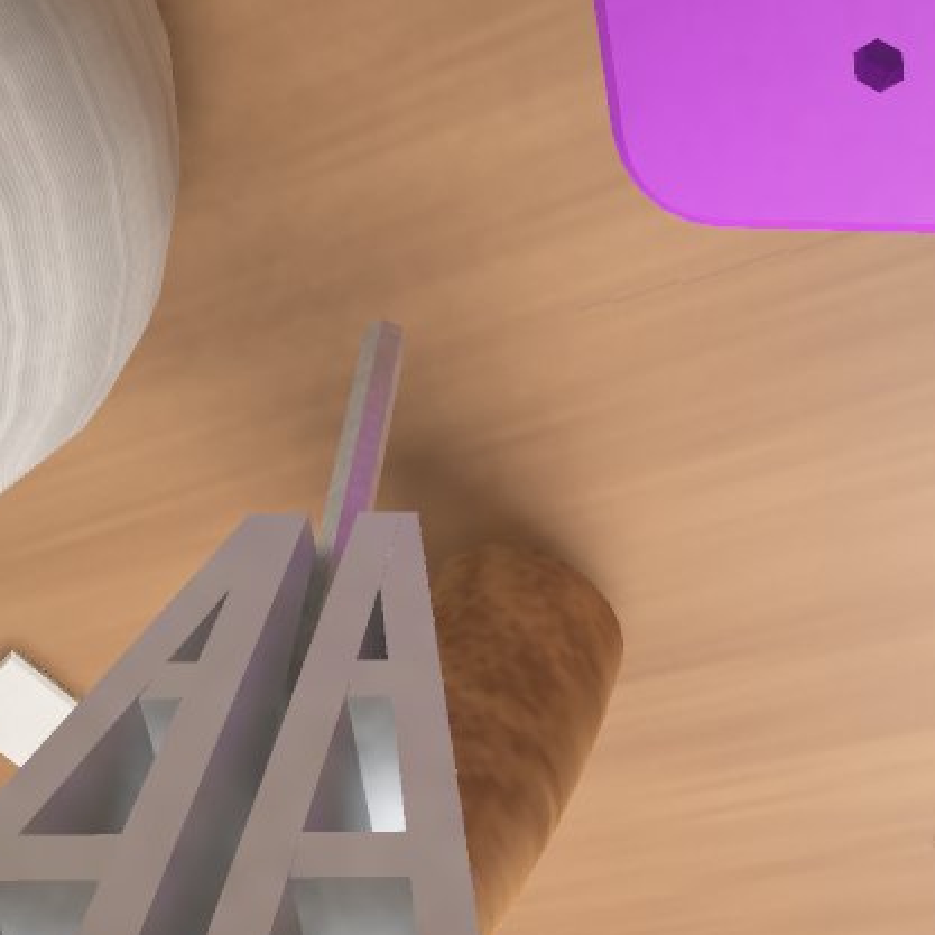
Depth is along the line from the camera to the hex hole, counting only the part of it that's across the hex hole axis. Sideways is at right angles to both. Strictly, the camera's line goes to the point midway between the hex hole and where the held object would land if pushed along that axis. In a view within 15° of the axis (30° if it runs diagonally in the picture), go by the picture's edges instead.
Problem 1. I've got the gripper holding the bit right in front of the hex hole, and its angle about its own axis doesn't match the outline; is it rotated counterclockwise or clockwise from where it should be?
It's rotated 6° clockwise from where it should be.

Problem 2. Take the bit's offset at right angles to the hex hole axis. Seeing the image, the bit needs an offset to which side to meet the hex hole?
The right

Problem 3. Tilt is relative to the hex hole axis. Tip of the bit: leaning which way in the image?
Left

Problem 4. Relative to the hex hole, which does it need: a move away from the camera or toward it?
toward

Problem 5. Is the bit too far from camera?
Yes
